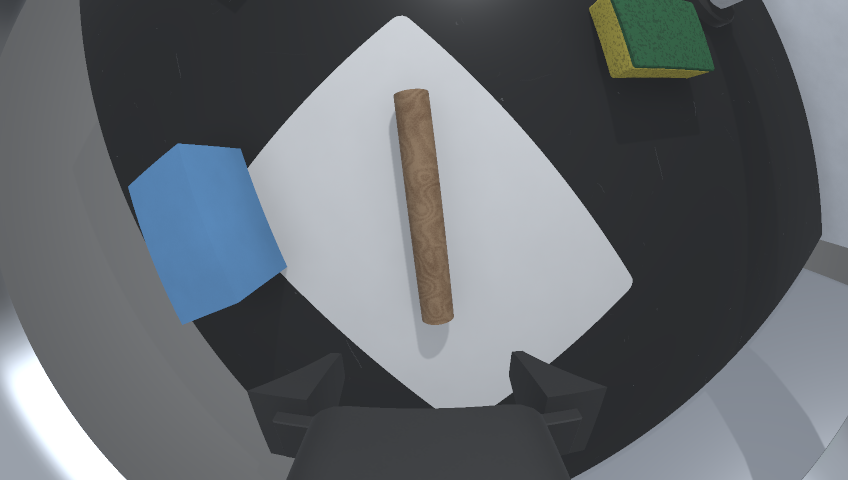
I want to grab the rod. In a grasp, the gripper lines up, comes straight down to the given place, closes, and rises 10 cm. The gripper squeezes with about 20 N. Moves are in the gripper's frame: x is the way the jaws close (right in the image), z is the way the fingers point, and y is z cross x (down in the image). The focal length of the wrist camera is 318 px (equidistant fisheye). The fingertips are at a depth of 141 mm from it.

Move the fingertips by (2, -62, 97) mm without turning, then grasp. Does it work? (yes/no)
yes

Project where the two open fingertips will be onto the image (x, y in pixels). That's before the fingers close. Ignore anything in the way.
(372, 210) and (484, 209)

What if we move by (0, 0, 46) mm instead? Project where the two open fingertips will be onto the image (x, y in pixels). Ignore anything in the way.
(360, 323) and (492, 321)

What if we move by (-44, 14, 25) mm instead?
(286, 356) and (419, 362)
